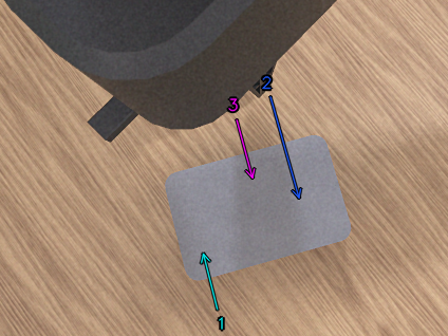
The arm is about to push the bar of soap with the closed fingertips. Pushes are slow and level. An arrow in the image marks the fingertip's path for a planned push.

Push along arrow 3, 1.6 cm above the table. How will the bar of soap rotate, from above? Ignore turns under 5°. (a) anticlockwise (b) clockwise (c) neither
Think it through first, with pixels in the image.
The push goes from [236, 119] to [252, 177].
In the image, it goes mostly down.
The center of mass is at [257, 206].
The push's line passes through the center of mass.
Pushing down, through the center of mass, slides it with almost no turn.
Answer: c
